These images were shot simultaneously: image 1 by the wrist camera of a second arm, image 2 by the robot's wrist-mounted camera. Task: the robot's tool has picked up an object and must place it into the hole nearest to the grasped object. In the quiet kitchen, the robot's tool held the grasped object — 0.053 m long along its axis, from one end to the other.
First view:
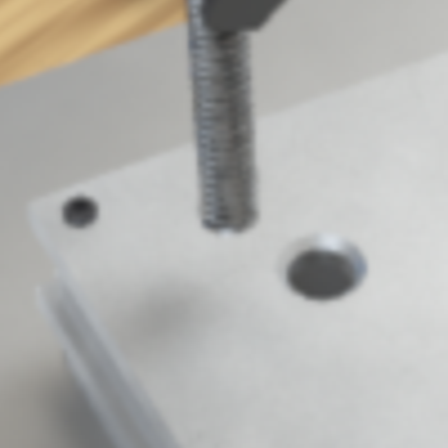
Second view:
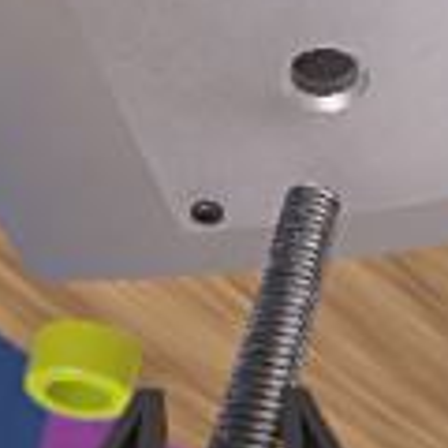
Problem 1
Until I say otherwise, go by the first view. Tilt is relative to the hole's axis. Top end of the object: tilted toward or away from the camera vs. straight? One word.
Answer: away
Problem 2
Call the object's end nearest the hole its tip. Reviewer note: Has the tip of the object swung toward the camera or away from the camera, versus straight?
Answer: The tip has swung 10° toward the camera.
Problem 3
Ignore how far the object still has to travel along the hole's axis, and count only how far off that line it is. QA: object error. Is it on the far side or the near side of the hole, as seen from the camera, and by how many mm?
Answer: Near side, 2 mm
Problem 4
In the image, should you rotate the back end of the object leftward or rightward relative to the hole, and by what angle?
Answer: Rightward, 3°
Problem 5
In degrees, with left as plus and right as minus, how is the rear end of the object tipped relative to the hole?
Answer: +3°
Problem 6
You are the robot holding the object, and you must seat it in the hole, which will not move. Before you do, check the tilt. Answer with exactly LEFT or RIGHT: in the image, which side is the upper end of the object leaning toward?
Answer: LEFT
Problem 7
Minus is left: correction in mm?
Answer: 12 mm
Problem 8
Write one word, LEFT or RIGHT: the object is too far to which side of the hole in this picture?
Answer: LEFT
